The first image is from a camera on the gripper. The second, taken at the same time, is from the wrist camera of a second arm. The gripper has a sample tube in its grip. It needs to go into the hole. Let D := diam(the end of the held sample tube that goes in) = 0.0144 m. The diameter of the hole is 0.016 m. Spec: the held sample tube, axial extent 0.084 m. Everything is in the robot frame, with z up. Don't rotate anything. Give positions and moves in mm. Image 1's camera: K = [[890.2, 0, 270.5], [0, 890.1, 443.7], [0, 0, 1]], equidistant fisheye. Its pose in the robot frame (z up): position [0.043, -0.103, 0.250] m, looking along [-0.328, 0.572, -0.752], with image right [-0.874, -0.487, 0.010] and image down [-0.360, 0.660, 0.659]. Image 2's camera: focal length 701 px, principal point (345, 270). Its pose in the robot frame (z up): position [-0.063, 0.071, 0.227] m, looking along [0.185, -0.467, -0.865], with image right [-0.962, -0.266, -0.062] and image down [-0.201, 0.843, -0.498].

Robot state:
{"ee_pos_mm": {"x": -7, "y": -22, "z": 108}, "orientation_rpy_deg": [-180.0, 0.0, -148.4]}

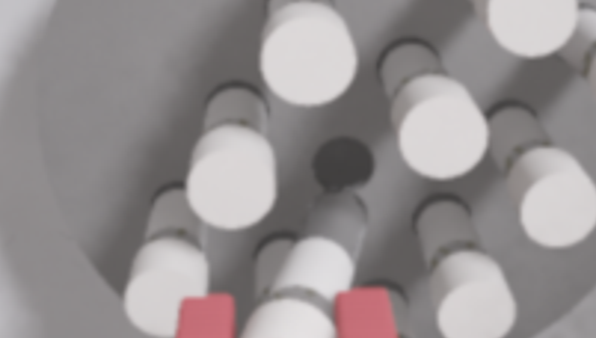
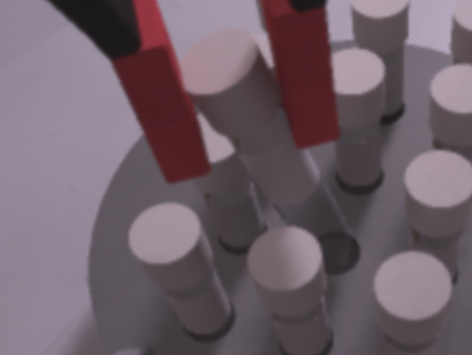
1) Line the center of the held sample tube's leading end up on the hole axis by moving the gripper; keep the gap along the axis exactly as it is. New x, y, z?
{"x": -3, "y": -27, "z": 108}

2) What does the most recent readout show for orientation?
[-180.0, 0.0, -148.4]
